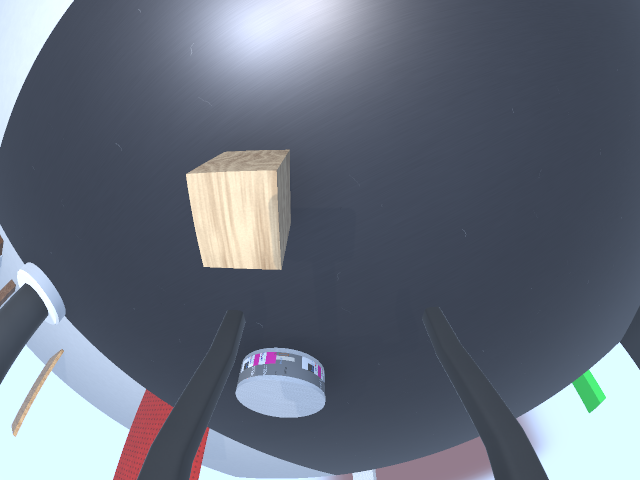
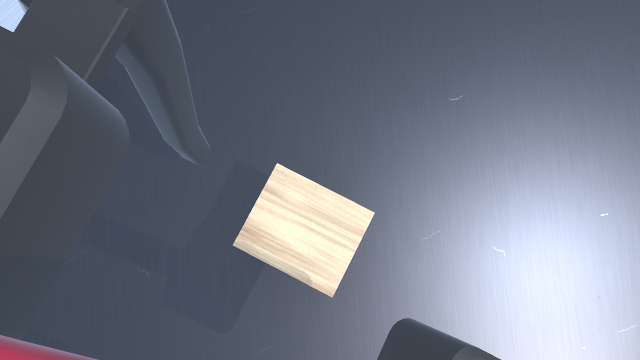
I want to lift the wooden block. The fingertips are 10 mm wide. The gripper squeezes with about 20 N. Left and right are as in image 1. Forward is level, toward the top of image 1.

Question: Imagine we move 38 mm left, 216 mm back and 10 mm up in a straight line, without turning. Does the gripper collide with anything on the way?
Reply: No.
